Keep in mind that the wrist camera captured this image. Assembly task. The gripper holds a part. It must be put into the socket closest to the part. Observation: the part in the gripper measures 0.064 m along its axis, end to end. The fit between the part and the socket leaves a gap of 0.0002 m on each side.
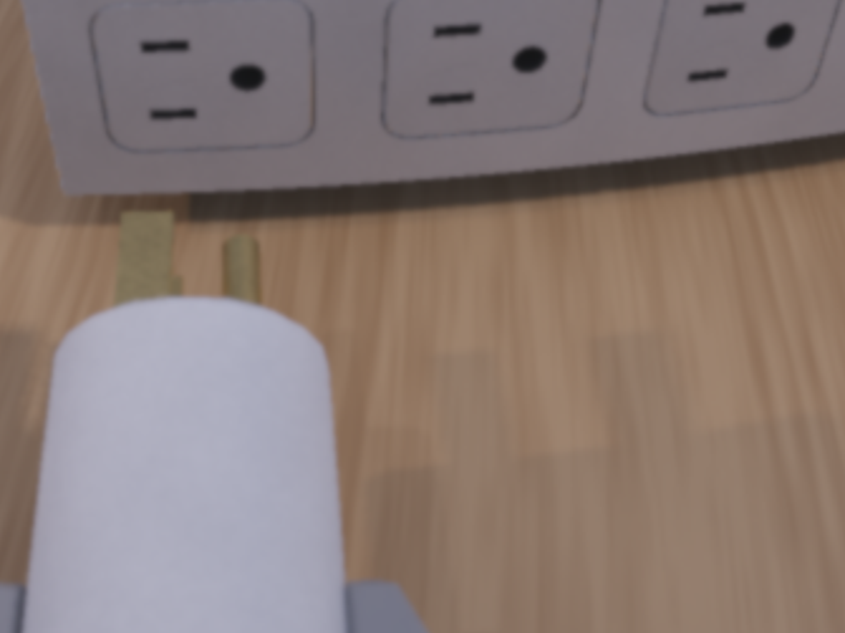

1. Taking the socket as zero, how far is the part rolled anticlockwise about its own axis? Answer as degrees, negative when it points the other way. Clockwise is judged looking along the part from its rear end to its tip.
0
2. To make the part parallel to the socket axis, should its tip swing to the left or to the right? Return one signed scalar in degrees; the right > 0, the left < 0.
0
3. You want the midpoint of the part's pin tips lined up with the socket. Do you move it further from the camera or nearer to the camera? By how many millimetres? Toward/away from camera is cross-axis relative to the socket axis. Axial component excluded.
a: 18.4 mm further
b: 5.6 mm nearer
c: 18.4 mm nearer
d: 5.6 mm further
b
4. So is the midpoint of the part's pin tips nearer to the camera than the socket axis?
No
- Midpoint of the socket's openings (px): (205, 79)
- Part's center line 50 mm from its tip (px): (186, 618)
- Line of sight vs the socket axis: 41 deg
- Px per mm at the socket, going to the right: 7.1
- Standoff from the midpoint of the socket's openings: 25.8 mm
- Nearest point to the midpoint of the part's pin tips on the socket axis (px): (203, 216)
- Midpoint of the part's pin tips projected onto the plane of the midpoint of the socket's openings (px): (197, 108)
